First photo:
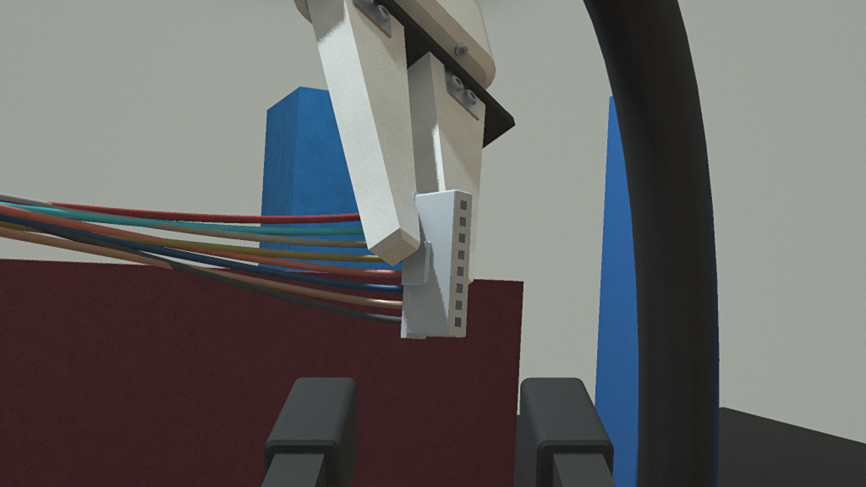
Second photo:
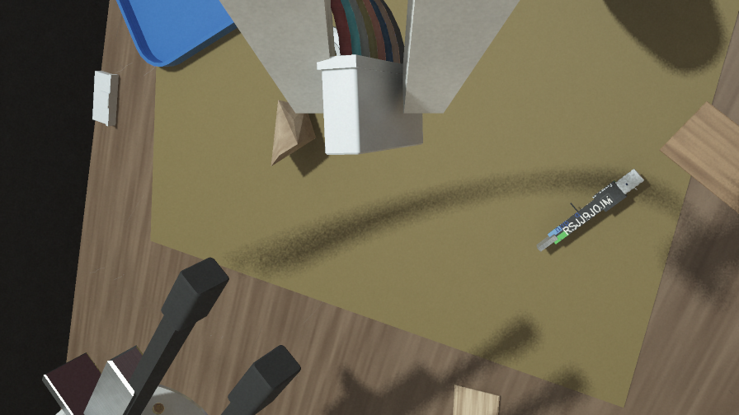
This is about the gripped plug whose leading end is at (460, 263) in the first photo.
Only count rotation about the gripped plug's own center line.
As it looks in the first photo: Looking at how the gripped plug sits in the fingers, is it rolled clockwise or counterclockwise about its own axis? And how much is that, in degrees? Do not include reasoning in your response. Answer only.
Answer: counterclockwise, 22°
